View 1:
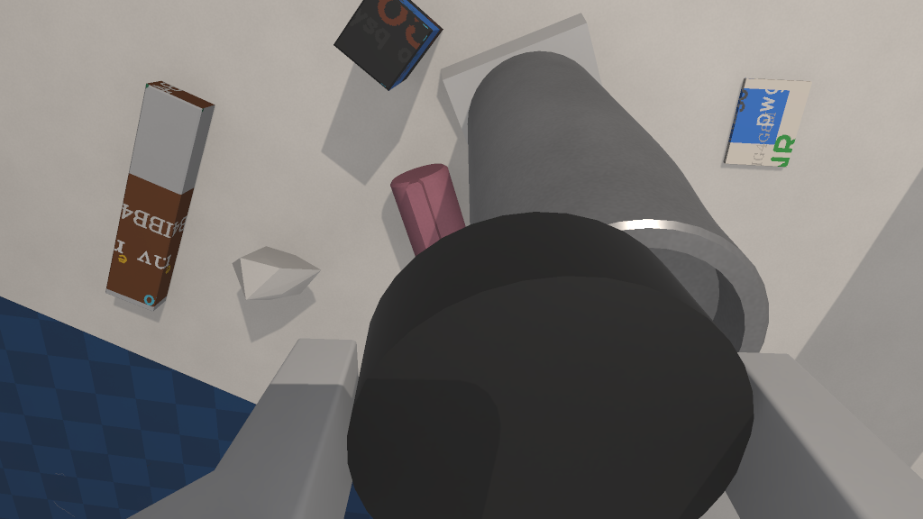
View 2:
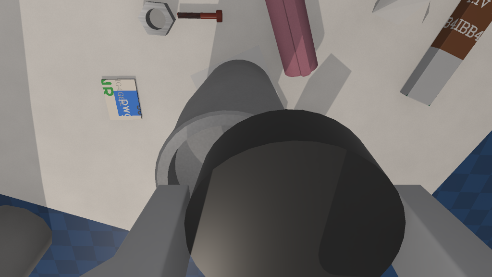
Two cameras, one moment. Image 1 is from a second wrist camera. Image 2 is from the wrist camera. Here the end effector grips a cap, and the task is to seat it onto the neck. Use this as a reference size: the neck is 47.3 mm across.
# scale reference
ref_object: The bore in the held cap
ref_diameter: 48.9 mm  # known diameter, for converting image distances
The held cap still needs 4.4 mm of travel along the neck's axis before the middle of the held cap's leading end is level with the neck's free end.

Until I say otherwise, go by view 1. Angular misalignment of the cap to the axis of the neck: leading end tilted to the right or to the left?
left
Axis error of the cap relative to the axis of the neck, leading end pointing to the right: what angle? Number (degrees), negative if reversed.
-4
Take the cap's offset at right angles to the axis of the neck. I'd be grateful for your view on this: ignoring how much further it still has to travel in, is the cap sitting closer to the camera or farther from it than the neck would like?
closer
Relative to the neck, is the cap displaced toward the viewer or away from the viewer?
Toward the viewer
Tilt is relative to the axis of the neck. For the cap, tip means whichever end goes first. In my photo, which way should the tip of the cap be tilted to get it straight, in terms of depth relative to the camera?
Toward the camera
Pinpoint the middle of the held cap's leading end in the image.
(527, 361)
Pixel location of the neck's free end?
(626, 347)
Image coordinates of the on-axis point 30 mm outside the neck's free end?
(692, 509)
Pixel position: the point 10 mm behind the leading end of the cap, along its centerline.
(538, 404)
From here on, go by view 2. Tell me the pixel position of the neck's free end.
(229, 183)
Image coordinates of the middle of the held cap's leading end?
(285, 190)
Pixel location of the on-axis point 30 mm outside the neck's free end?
(221, 253)
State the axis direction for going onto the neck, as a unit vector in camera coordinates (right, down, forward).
[0.00, -0.35, 0.94]
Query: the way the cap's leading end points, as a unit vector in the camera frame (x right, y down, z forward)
[0.05, -0.42, 0.90]
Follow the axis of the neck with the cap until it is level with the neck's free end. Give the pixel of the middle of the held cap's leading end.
(283, 183)
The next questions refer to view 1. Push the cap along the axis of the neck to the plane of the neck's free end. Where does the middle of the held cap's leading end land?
(524, 344)
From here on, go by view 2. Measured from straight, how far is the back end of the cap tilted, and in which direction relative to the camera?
4°, away from the camera
